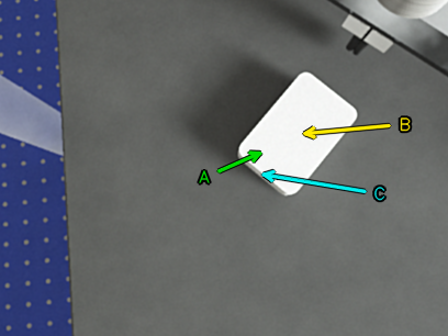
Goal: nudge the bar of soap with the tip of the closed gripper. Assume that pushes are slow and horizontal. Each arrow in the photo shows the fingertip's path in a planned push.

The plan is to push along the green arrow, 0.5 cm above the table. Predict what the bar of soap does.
It slides along with almost no turn.
